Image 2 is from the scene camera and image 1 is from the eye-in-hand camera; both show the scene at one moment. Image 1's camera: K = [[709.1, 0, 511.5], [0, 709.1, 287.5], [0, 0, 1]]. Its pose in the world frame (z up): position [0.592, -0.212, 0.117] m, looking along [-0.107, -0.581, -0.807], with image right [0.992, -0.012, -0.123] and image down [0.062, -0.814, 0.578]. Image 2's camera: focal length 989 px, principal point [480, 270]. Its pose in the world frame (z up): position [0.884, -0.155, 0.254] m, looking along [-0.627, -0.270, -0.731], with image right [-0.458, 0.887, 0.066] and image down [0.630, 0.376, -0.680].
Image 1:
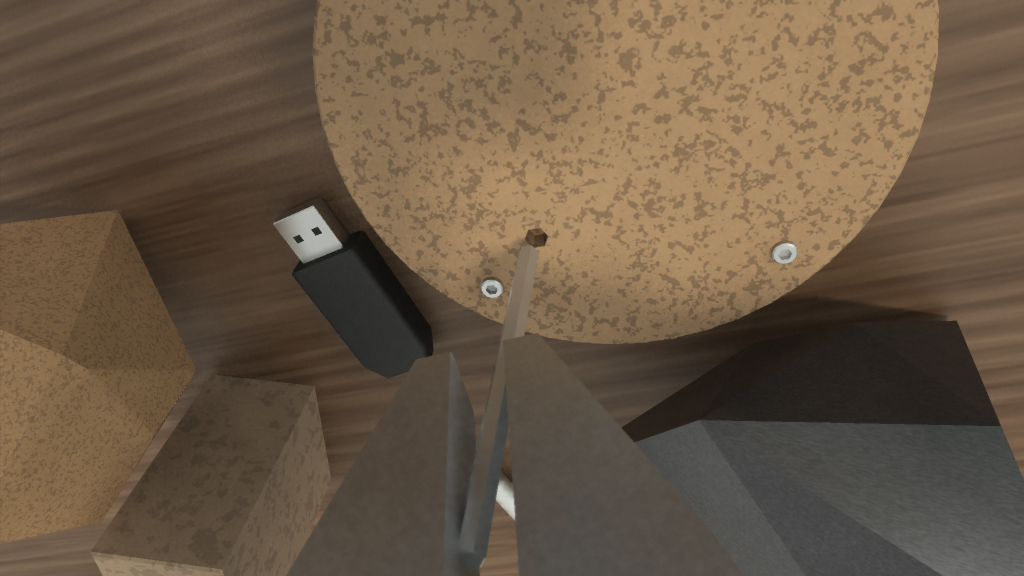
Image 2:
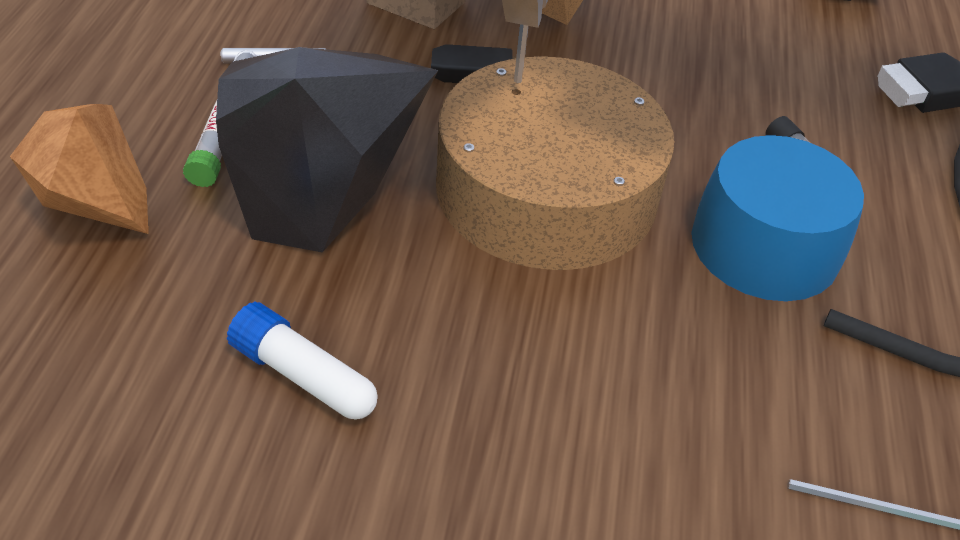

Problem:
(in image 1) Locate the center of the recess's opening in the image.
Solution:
[536, 238]
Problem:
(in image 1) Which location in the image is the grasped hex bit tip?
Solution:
[528, 253]
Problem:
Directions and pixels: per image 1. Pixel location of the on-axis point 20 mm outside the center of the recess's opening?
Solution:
[523, 307]
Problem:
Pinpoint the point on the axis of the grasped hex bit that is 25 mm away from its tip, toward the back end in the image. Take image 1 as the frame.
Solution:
[509, 349]
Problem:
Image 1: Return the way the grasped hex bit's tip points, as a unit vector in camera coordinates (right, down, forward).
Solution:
[0.12, -0.58, 0.81]
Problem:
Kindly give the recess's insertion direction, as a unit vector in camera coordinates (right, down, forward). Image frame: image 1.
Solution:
[0.12, -0.58, 0.81]
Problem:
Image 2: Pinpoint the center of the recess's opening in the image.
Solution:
[516, 92]
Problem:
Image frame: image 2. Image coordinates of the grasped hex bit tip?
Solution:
[517, 81]
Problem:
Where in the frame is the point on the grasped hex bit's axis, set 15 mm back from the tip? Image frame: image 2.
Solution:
[521, 49]
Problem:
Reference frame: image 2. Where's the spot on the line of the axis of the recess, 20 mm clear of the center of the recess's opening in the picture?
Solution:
[521, 50]
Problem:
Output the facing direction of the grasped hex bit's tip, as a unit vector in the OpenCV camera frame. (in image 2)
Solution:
[-0.07, 0.68, 0.73]
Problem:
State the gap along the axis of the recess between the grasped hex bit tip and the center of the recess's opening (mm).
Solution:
4.6
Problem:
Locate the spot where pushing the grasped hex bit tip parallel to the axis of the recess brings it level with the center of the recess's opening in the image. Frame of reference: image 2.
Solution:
[516, 90]
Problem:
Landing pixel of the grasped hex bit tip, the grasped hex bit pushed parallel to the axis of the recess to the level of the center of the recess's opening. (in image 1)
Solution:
[531, 238]
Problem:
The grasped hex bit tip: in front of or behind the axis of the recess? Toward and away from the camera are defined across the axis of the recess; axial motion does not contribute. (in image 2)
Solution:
Behind
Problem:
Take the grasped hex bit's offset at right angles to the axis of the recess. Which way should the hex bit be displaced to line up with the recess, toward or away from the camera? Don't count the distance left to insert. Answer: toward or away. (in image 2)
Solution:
toward
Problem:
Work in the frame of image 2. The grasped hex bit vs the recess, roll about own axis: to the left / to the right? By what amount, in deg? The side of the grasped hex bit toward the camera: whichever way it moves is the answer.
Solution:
0 degrees
